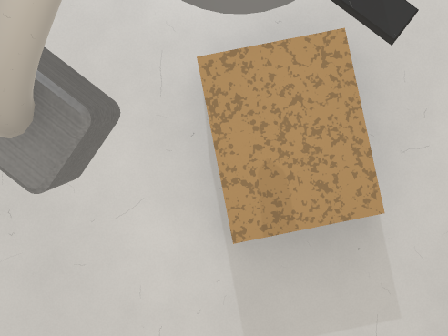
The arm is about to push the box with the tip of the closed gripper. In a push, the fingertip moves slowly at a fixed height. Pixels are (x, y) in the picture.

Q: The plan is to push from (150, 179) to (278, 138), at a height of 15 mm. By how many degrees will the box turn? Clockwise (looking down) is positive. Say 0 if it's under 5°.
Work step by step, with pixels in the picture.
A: In the picture, it goes mostly right.
The center of mass is at (289, 137).
The push's line passes through the center of mass.
Pushing right, through the center of mass, slides it with almost no turn.
Answer: 0
